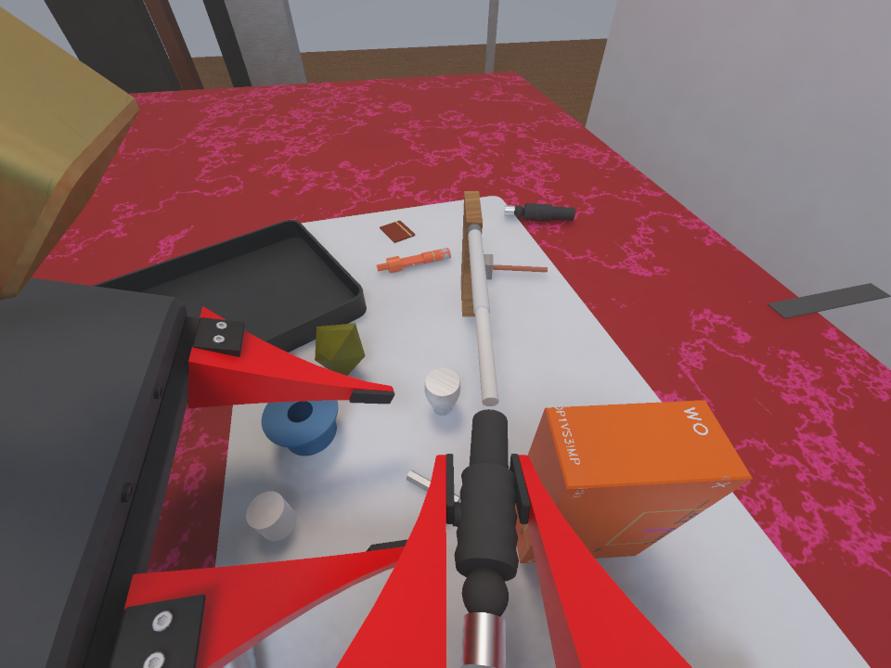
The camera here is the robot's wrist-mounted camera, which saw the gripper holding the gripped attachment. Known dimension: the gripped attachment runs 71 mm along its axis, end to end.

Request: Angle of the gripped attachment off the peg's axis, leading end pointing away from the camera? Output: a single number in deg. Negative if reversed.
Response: 9
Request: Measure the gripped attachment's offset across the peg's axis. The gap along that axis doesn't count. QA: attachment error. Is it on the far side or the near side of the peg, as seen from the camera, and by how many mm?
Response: Near side, 8.4 mm
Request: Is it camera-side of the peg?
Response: Yes.
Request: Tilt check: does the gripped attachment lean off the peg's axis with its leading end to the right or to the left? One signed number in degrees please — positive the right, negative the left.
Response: 5
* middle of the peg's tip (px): [490, 402]
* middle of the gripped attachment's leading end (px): [489, 420]
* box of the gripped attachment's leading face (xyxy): [472, 408, 507, 431]
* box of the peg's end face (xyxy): [482, 397, 498, 406]
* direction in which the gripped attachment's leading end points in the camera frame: [0.11, -0.62, 0.77]
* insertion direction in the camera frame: [0.00, -0.74, 0.68]
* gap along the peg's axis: 13.1 mm
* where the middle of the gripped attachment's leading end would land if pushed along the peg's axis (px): [487, 390]
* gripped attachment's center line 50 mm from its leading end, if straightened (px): [504, 577]
